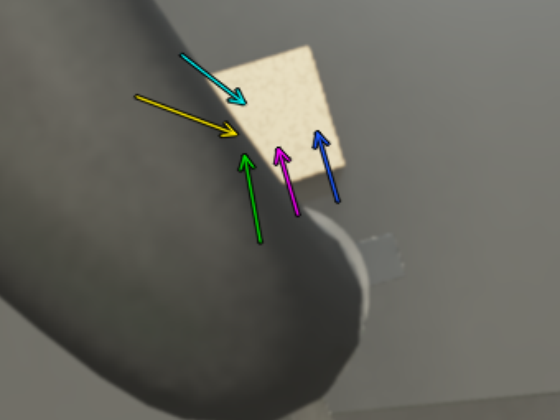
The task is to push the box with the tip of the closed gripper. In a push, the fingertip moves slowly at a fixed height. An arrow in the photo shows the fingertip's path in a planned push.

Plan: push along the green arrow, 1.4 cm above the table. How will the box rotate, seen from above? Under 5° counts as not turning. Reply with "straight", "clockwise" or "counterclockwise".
clockwise

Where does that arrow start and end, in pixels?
From (260, 242) to (244, 155)
